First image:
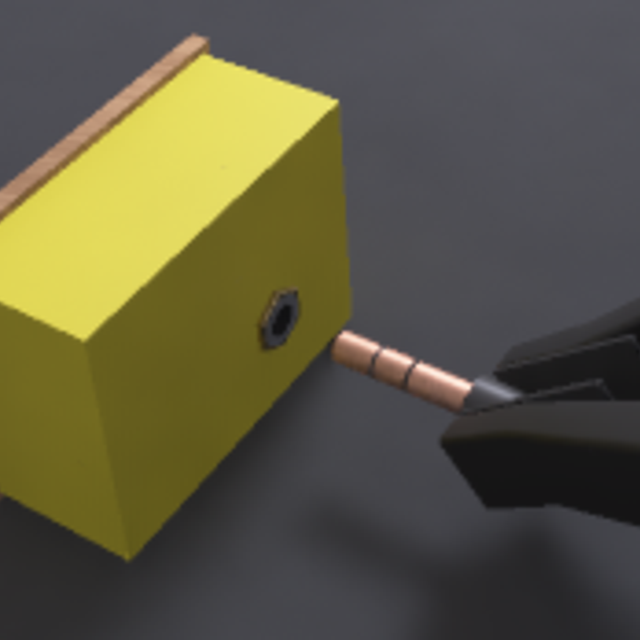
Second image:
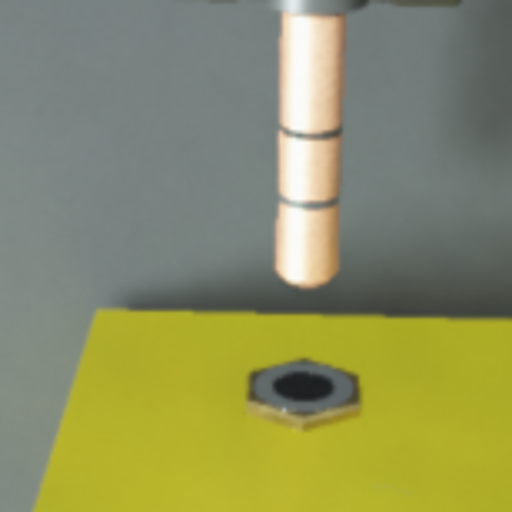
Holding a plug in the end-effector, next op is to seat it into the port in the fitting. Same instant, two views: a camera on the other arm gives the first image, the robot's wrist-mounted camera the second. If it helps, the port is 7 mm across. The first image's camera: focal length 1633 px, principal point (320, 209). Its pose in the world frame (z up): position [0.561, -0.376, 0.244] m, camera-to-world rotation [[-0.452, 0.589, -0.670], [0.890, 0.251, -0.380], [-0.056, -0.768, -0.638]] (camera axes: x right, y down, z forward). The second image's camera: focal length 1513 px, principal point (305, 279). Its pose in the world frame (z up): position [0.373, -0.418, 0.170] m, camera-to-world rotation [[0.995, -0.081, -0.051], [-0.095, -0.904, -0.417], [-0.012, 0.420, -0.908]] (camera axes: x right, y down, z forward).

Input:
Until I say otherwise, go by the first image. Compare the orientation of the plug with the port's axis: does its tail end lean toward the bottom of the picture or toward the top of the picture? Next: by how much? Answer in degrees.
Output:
0 degrees
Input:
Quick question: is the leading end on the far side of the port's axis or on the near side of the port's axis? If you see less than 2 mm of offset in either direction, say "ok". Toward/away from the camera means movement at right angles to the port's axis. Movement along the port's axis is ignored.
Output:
ok
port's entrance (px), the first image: (282, 320)
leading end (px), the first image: (338, 345)
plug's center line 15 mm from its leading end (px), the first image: (404, 373)
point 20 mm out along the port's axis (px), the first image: (368, 357)
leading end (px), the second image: (307, 277)
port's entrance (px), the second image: (303, 386)
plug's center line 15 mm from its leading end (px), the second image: (310, 144)
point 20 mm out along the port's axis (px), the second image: (307, 218)
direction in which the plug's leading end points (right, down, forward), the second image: [-0.02, 0.90, 0.43]
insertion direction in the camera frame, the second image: [-0.02, 0.91, 0.42]
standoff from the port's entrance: 13 mm
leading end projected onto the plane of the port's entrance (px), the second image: (304, 385)
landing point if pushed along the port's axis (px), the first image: (282, 321)
